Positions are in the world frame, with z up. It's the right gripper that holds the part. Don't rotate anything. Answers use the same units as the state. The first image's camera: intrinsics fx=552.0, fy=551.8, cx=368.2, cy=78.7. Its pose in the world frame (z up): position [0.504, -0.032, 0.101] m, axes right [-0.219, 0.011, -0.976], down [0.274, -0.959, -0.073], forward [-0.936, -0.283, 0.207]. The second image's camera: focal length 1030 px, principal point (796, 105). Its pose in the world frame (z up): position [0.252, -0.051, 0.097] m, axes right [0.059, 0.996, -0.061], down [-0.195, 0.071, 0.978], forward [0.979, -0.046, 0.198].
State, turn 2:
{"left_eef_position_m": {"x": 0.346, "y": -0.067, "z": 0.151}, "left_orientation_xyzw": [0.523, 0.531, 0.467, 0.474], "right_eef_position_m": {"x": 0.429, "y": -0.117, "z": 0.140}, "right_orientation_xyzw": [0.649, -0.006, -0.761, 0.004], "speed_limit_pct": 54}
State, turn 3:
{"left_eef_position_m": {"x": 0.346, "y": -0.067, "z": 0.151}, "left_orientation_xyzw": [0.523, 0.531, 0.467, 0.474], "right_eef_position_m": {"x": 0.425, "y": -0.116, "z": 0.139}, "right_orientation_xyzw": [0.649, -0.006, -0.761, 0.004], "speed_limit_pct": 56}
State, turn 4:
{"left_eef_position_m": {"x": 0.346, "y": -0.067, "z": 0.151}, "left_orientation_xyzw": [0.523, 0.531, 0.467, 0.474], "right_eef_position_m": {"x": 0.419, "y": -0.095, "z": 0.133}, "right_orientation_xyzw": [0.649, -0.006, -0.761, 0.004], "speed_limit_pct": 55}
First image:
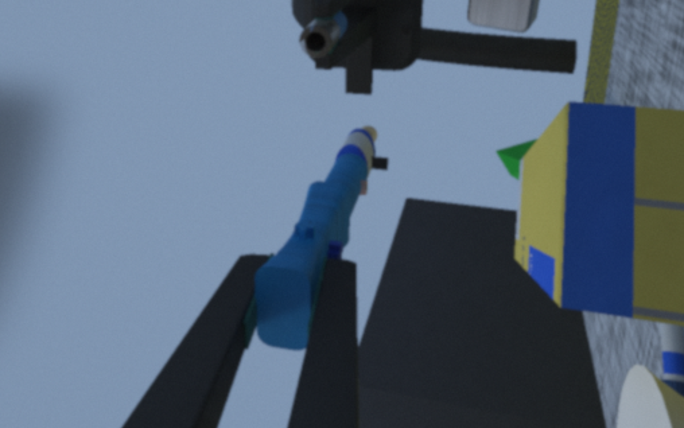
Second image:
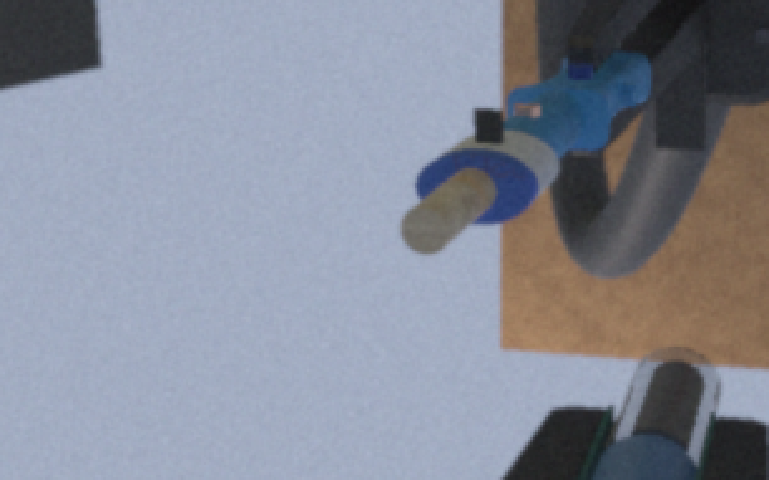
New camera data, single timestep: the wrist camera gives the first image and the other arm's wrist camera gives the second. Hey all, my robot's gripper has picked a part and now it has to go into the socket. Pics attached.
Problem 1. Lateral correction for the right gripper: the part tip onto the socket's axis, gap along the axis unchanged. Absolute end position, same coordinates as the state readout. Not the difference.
{"x": 0.421, "y": -0.067, "z": 0.149}
